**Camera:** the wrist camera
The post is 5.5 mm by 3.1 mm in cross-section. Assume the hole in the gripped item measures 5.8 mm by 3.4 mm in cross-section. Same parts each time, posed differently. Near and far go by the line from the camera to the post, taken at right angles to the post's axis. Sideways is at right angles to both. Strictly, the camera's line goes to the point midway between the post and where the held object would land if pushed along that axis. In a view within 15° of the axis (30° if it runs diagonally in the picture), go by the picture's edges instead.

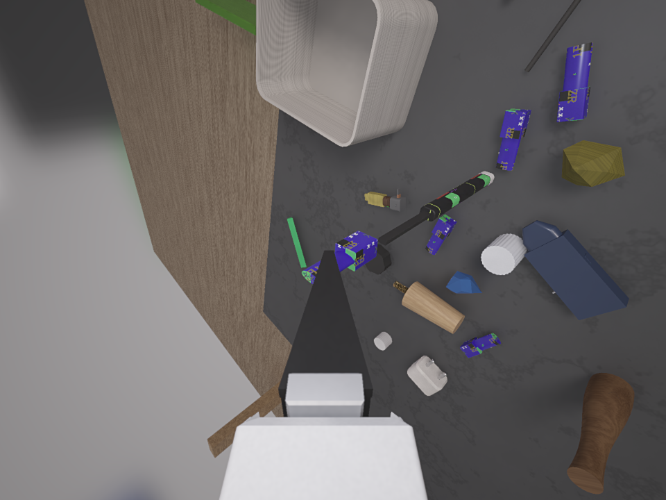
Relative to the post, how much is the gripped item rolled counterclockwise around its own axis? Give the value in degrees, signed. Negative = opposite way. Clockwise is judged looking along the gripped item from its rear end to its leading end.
5

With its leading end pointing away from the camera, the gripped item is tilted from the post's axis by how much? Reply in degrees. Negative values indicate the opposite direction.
1
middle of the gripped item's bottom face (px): (367, 243)
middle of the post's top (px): (382, 241)
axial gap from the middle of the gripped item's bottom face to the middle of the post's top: 11.6 mm

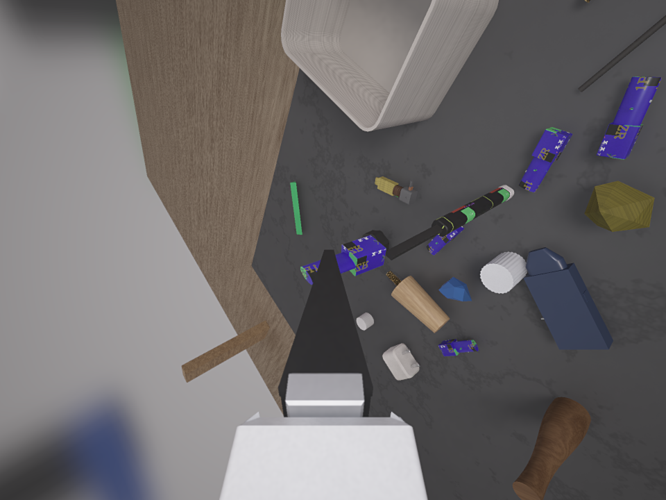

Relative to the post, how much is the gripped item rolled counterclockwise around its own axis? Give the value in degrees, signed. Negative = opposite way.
13

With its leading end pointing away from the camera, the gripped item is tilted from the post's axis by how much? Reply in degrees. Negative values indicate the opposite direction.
-8
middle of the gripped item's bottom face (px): (377, 249)
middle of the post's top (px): (388, 255)
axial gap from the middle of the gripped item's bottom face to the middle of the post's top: 7.3 mm
